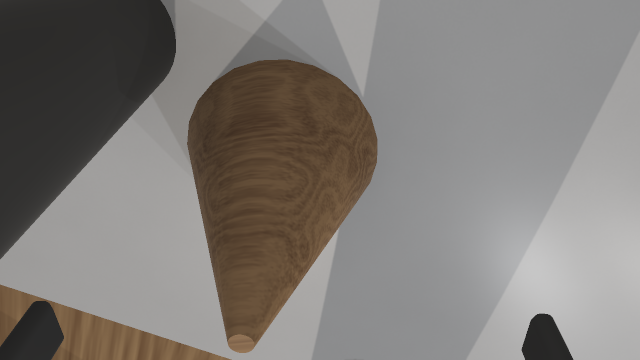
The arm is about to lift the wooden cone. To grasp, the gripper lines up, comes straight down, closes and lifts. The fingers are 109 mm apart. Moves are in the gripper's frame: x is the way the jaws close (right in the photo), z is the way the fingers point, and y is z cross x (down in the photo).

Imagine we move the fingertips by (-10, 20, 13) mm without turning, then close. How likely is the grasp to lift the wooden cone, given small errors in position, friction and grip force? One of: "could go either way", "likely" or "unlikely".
unlikely

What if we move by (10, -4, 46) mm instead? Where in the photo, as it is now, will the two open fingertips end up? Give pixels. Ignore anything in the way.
(159, 199) and (510, 206)

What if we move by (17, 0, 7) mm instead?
(142, 298) and (585, 309)

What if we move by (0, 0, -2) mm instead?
(57, 325) and (527, 337)
